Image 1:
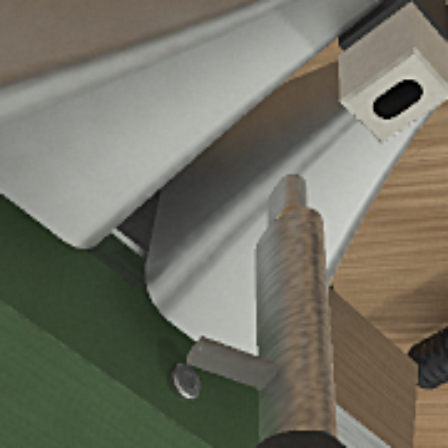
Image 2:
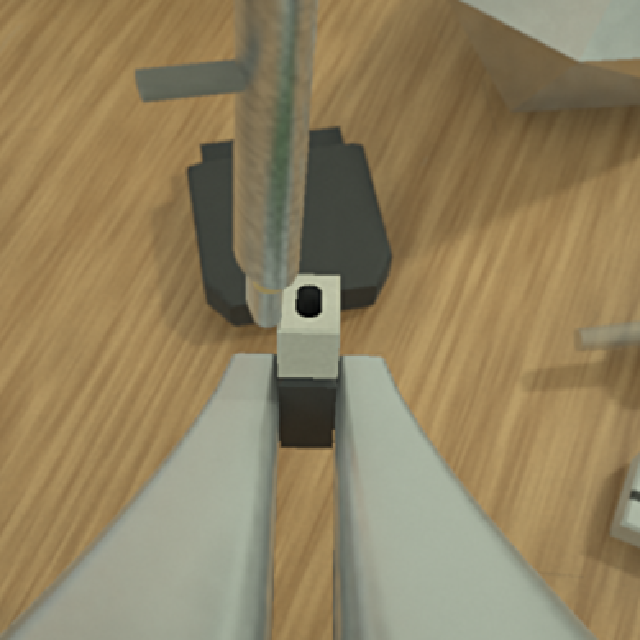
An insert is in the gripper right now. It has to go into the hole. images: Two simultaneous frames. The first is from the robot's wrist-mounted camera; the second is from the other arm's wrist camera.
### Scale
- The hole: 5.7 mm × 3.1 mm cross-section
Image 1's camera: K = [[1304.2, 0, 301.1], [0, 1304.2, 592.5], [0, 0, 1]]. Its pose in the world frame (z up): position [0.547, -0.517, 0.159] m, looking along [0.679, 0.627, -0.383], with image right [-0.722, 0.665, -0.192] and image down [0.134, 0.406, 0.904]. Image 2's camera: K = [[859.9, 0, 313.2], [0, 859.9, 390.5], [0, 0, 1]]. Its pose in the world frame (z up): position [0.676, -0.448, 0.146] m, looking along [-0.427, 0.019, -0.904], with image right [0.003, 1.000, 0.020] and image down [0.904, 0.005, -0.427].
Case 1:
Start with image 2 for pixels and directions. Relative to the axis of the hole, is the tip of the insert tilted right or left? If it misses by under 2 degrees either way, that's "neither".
left
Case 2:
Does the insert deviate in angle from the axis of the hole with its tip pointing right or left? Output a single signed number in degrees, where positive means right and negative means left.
-3
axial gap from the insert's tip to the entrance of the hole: 9.6 mm
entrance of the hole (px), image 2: (309, 301)
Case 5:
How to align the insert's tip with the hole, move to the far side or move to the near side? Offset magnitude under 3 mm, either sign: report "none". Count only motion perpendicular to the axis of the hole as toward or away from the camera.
far side
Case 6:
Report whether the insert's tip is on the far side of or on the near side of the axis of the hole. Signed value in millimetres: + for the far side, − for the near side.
-11.0
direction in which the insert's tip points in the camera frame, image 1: [-0.04, -0.86, 0.51]
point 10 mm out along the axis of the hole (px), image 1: (401, 164)
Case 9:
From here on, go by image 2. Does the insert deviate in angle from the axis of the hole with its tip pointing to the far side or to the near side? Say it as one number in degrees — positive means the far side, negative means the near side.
0
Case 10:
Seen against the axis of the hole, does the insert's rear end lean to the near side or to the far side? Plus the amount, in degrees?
0 degrees
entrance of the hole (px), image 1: (397, 99)
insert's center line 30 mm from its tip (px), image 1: (297, 427)
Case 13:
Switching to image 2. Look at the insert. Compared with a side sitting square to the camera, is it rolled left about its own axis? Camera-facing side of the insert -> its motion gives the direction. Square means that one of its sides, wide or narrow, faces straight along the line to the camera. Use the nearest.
no
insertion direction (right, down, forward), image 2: [-0.02, 0.64, 0.77]
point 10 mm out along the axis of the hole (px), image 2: (310, 233)
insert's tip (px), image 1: (286, 192)
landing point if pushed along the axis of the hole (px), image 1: (287, 131)
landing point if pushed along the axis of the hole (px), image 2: (266, 373)
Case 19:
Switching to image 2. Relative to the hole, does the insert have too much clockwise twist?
No.
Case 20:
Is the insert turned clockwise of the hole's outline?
No.
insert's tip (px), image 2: (263, 309)
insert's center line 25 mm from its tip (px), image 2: (272, 74)
